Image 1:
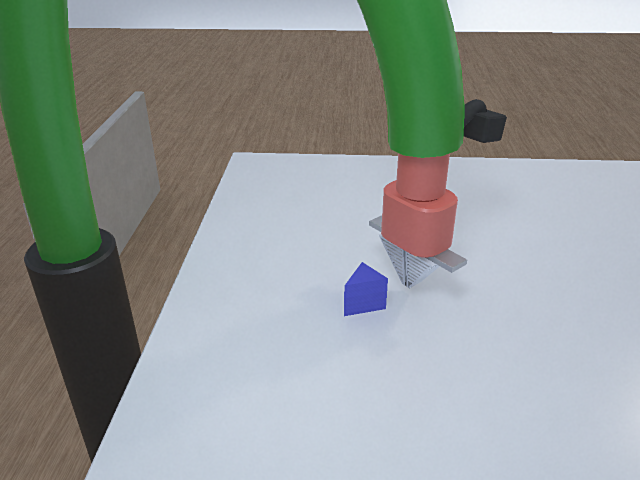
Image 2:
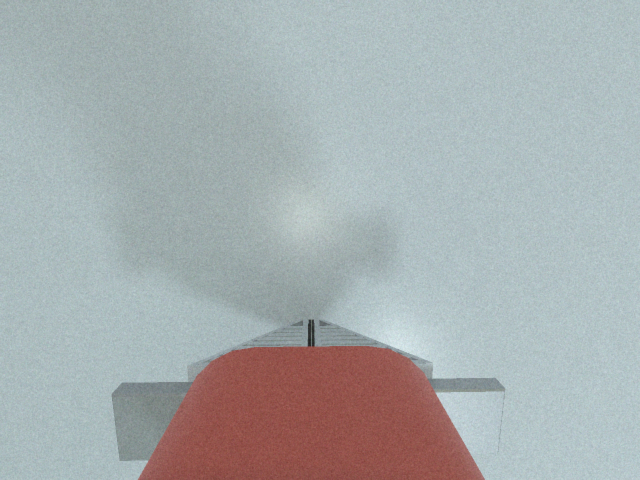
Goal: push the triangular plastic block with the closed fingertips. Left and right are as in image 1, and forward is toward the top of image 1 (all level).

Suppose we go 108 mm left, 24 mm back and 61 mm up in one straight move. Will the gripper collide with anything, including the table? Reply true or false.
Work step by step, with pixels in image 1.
Path of the gripper's tip: [411, 282] to [298, 244]
Height above the table: 11 mm to 72 mm
After 36 mm, a finger hits the triangular plastic block at [368, 265].
Answer: true
